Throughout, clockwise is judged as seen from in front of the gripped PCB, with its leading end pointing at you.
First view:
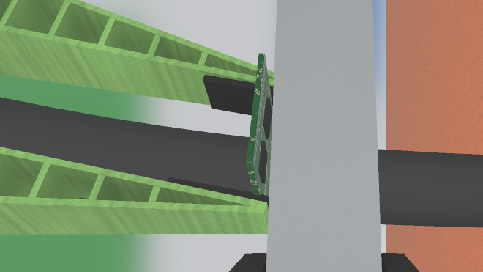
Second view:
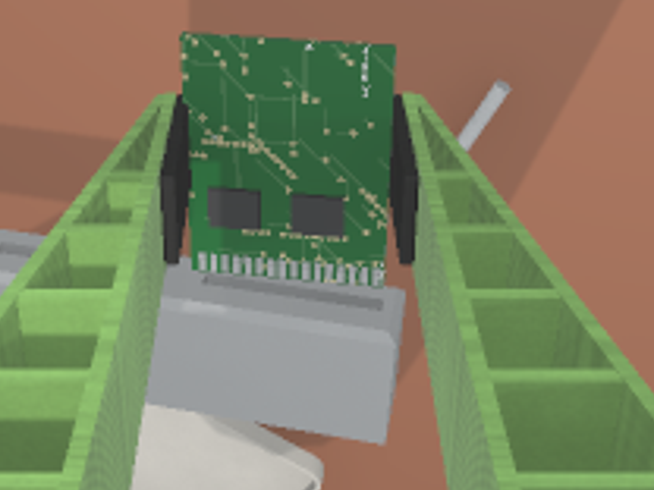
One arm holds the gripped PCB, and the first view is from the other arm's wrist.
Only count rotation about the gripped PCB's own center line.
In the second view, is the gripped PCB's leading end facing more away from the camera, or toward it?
away
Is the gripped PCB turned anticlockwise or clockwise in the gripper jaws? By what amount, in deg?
anticlockwise, 9 deg
